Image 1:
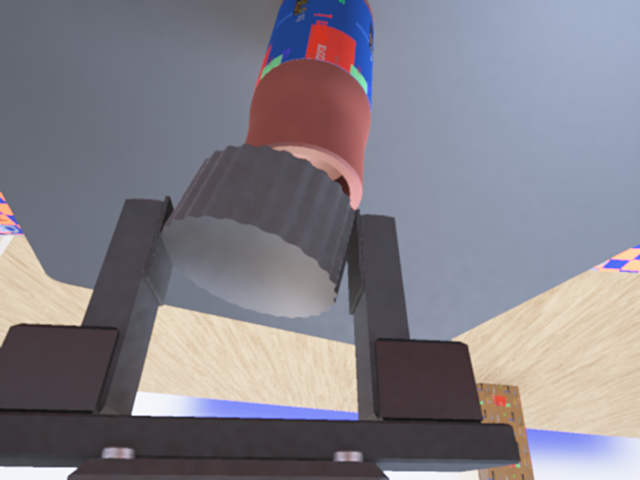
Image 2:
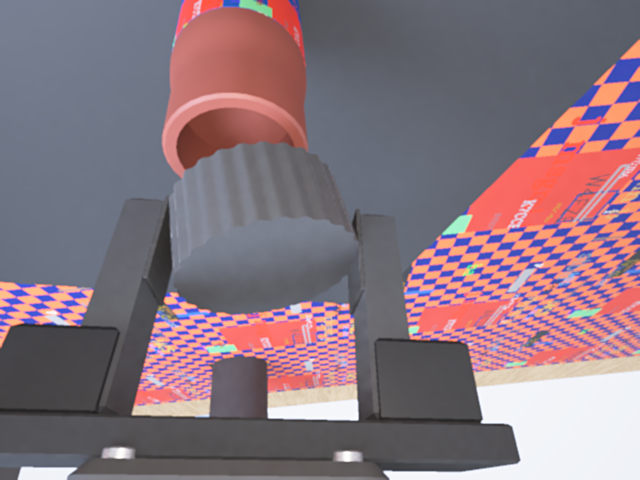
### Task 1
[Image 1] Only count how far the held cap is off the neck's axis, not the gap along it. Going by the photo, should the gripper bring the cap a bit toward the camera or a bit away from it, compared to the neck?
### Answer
A bit away from the camera, 5.6 mm.
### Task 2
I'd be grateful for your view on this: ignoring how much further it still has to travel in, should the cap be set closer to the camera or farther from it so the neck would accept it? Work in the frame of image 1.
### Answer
farther
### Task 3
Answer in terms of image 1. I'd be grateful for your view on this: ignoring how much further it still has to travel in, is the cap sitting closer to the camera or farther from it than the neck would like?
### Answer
closer
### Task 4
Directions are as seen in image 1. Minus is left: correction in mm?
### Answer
5.0 mm
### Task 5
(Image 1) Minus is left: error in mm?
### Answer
-5.0 mm
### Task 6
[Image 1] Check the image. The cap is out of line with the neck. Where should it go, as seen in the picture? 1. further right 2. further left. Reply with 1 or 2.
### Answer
1
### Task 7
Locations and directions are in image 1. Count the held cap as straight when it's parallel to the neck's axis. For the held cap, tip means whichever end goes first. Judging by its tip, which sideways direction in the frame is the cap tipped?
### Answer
Right
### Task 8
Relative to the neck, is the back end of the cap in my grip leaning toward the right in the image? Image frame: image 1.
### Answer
No
